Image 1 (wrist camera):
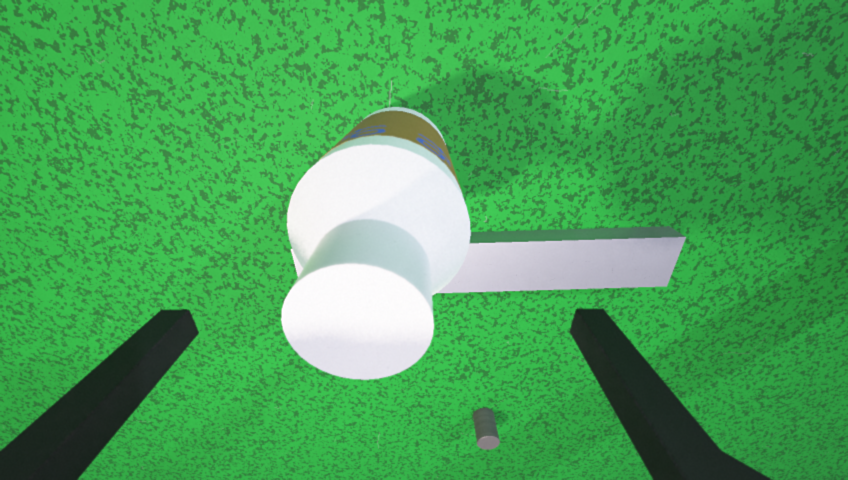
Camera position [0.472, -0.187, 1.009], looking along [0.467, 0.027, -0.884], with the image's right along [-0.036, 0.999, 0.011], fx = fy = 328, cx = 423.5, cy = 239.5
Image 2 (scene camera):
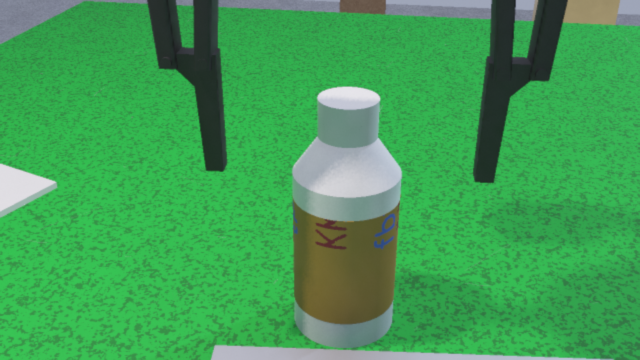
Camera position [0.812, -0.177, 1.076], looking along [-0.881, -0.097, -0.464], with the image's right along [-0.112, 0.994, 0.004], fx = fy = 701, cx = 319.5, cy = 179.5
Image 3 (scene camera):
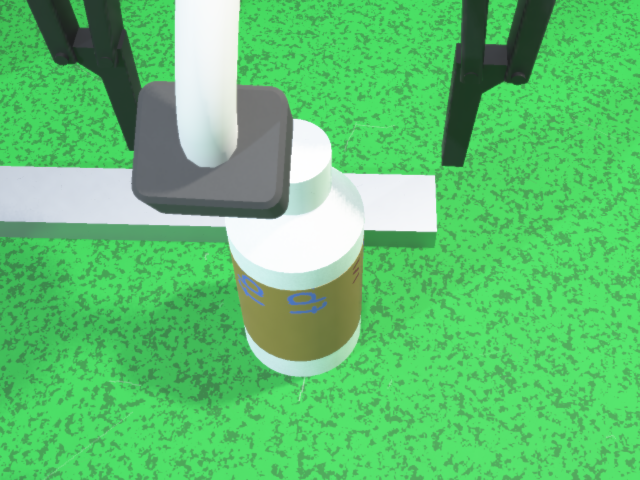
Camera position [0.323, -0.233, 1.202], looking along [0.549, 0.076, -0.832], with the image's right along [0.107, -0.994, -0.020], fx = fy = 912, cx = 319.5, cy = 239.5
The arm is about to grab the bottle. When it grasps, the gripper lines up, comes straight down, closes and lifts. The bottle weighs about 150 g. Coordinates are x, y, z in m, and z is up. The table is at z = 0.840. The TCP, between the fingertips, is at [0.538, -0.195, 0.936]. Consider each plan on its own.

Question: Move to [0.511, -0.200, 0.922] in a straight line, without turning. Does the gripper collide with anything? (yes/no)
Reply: no

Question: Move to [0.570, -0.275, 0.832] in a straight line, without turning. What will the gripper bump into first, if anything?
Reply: The solid steel bar

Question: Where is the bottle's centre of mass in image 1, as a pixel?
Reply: [389, 195]
